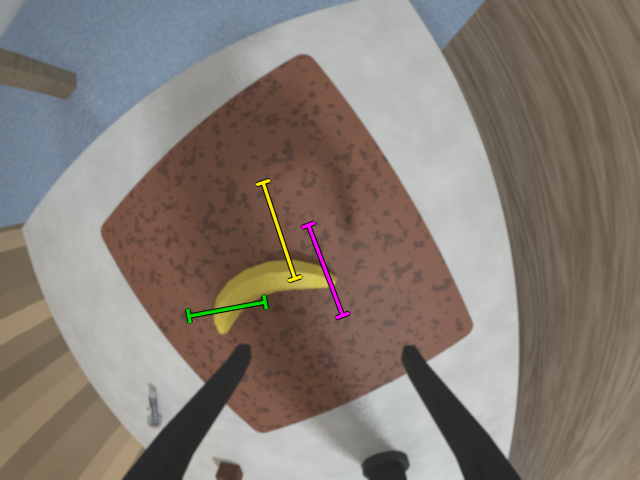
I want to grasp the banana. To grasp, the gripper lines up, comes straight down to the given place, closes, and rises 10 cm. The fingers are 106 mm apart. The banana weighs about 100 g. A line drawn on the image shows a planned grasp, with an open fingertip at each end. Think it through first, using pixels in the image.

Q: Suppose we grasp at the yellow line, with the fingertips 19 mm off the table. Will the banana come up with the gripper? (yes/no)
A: Open fingertips: (263, 182) and (294, 278)
Way in: a finger hits the banana at (288, 284).
Answer: no
